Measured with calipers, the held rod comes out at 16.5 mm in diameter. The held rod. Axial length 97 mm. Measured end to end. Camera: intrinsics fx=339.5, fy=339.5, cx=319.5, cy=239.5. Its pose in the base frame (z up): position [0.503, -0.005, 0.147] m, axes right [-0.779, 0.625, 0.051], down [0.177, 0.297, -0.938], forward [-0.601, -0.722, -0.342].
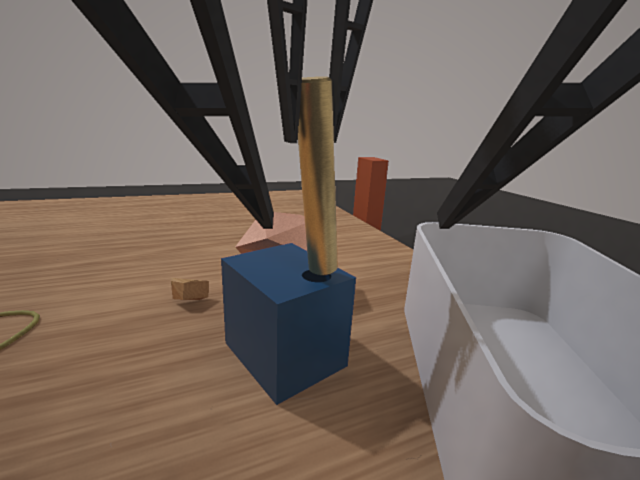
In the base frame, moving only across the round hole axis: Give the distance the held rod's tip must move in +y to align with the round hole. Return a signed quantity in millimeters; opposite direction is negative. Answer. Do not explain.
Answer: -2.0
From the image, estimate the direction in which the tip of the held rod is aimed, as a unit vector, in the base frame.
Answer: [-0.18, -0.06, -0.98]
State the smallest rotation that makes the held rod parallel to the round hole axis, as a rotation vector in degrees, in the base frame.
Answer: [3, -10, 0]
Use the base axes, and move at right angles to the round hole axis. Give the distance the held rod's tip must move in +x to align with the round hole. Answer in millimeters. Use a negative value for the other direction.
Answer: 2.9
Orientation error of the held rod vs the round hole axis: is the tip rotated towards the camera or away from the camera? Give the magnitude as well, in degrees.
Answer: away, 9°
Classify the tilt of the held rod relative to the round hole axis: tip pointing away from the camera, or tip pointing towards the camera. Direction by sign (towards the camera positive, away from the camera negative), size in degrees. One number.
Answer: -9
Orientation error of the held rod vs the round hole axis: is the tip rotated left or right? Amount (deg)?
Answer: right, 6°
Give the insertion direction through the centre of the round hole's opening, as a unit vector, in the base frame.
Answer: [0.00, 0.00, -1.00]
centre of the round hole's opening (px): (316, 275)
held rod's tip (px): (323, 268)
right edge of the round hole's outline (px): (331, 276)
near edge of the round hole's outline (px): (316, 282)
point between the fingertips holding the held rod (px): (311, 142)
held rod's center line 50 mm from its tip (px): (318, 183)
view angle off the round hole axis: 64°
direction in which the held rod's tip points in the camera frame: [0.05, 0.87, 0.49]
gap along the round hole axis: 4.6 mm
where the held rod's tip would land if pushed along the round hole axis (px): (322, 275)
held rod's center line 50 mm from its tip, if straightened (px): (328, 179)
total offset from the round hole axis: 3.5 mm
